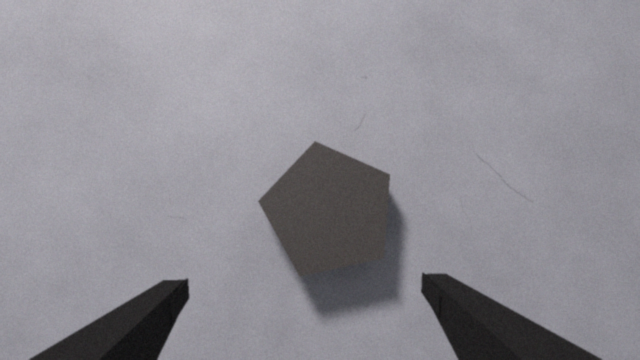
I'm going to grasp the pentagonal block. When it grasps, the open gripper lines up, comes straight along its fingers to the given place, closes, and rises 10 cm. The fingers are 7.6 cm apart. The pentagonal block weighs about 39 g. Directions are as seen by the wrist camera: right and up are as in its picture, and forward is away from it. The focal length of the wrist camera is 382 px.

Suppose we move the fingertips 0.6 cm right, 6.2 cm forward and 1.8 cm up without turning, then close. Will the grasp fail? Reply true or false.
false

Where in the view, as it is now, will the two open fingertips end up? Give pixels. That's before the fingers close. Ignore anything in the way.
[246, 214] and [400, 211]

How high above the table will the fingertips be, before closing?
0.8 cm

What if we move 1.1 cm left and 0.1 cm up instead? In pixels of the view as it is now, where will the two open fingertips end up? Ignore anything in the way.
[153, 285] and [386, 279]

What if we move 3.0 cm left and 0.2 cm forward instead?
[99, 286] and [331, 281]

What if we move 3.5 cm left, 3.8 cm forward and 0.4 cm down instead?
[136, 271] and [315, 267]

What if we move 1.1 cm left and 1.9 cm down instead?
[156, 345] and [389, 338]
